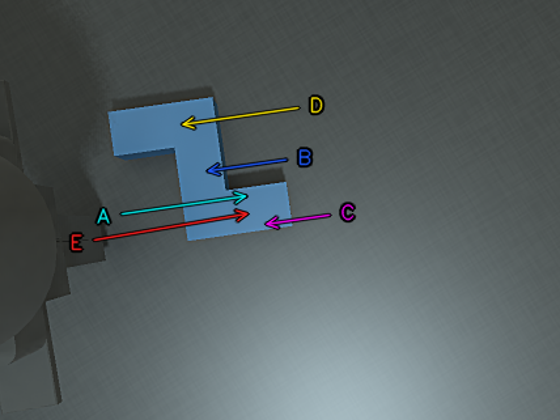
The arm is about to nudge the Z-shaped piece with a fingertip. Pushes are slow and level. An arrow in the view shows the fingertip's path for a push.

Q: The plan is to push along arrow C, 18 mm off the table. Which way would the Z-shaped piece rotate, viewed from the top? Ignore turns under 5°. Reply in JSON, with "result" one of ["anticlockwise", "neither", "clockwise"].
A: {"result": "clockwise"}
